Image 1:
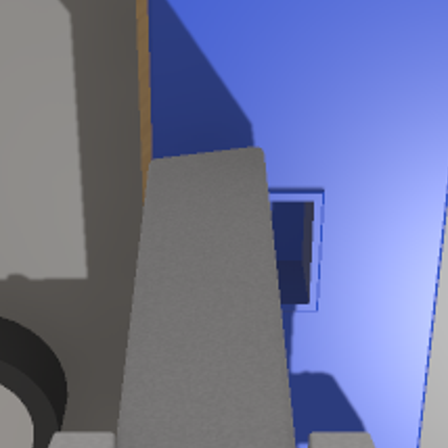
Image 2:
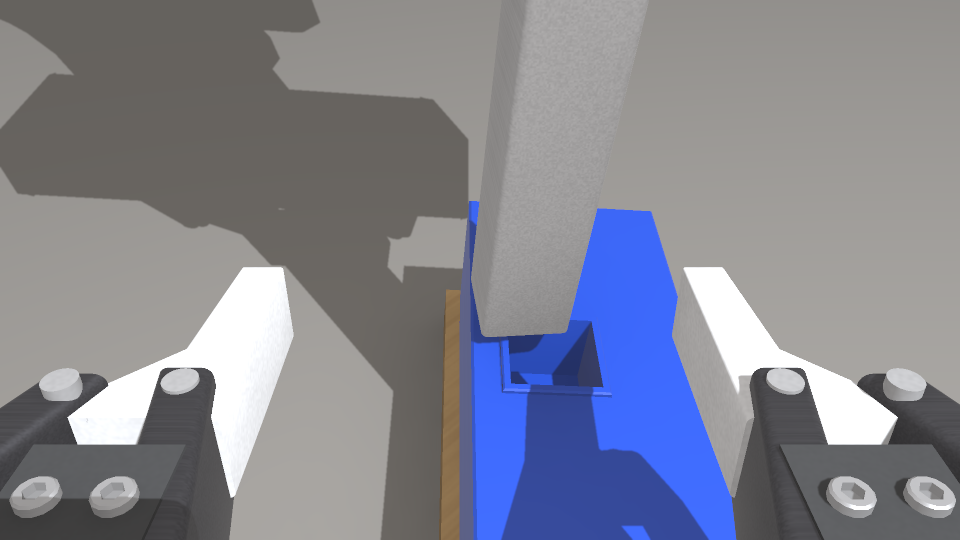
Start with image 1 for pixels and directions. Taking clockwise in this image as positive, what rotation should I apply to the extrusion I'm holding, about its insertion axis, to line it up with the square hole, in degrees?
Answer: +7°
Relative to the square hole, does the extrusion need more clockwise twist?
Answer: Yes.
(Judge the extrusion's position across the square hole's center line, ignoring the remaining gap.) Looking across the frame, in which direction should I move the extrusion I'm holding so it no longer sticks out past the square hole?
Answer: To the right.
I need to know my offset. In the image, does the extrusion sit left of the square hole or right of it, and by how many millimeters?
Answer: Left of it, 7.4 mm
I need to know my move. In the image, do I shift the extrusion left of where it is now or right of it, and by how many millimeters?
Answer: Right of it, 7.4 mm
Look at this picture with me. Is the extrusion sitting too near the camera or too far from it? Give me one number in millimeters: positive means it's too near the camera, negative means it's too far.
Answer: +11.2 mm
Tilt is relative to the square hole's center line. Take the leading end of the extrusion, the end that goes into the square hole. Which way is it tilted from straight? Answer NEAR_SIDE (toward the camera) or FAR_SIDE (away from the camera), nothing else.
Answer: NEAR_SIDE
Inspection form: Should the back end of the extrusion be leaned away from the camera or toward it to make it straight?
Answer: The back end should be leaned 3° toward the camera.
